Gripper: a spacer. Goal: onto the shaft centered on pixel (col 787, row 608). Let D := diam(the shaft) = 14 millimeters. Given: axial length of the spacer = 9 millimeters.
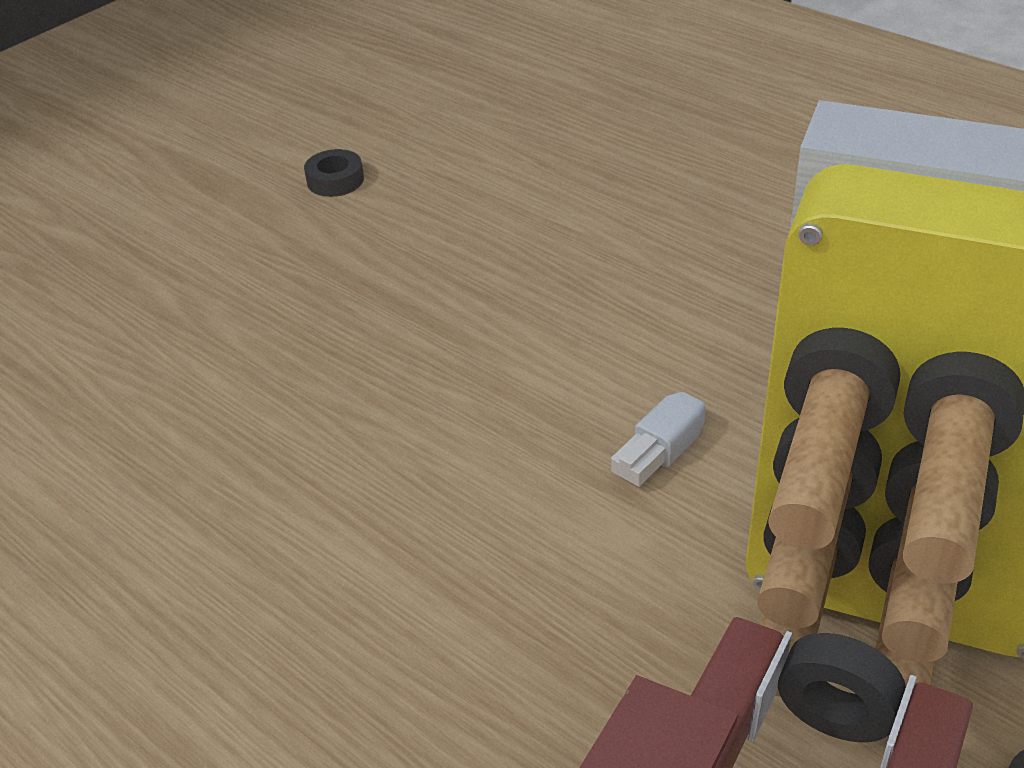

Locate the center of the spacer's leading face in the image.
[846, 672]
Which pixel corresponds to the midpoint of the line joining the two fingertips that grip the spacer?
[845, 675]
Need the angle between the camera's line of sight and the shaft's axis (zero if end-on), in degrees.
52
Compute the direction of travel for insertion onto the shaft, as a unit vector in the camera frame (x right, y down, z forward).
[0.36, -0.64, 0.68]
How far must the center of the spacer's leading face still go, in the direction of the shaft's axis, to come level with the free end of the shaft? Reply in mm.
9.5 mm
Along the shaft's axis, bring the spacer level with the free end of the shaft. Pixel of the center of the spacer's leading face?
[854, 638]
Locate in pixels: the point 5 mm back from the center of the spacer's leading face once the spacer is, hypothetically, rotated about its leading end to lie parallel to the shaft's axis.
[842, 690]
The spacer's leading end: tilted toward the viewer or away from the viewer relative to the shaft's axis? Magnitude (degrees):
1° toward
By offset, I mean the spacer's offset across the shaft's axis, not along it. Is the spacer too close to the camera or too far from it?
Too far
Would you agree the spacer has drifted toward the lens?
No
